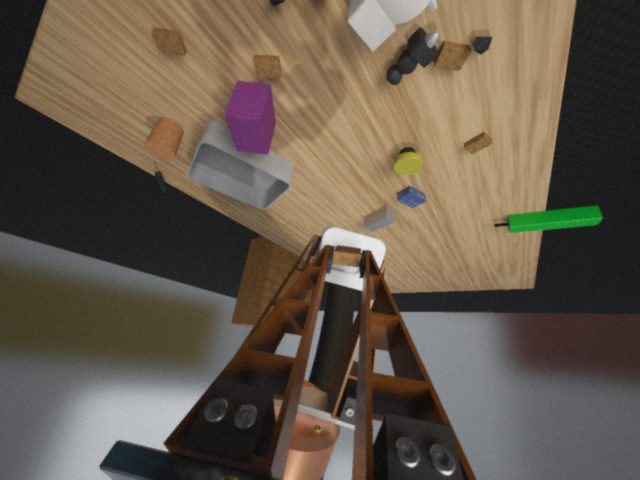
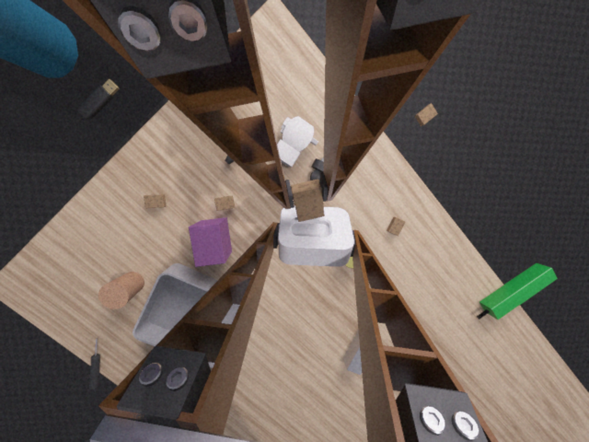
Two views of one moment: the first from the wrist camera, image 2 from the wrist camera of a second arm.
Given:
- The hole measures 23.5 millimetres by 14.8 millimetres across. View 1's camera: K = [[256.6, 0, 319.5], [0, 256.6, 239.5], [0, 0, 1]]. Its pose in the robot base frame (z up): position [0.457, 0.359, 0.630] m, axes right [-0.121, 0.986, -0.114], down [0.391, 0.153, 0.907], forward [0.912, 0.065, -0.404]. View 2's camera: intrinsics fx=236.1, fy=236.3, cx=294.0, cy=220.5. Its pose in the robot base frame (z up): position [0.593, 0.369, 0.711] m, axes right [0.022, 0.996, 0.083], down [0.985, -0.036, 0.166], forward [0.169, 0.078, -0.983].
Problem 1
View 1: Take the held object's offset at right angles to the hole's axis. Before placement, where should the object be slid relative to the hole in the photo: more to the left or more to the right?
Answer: It should be slid more to the left.

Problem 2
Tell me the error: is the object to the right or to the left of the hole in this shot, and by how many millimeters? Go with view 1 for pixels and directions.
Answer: To the right, 1.7 millimeters

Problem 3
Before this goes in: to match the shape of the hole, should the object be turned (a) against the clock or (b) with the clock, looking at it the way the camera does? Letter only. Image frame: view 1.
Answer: b

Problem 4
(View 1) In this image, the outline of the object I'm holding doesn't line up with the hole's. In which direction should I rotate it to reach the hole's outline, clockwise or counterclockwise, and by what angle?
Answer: Clockwise, 10°.

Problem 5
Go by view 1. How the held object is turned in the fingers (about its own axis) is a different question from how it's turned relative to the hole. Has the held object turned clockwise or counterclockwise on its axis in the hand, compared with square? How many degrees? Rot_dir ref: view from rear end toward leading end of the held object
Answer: 0°

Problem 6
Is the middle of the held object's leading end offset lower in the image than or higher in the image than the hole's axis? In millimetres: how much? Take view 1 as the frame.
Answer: 6.8 mm higher

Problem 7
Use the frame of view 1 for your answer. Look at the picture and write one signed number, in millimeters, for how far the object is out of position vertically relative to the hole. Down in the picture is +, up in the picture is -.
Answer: -6.8 mm
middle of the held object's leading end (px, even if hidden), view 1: (348, 252)
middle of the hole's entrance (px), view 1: (345, 261)
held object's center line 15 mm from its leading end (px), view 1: (347, 256)
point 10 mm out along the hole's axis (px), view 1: (347, 264)
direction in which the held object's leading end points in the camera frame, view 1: [0.16, -0.13, 0.98]
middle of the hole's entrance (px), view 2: (310, 226)
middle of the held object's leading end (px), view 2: (310, 215)
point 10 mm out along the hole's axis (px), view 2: (312, 214)
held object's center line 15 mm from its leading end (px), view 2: (307, 197)
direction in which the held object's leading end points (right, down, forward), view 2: [0.17, 0.71, 0.68]
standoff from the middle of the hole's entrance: 2.8 mm
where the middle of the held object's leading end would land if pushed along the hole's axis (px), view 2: (310, 219)
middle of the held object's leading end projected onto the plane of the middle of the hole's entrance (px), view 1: (347, 251)

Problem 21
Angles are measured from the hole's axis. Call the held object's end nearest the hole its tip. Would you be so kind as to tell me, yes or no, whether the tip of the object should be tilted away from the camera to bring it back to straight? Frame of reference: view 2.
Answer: No
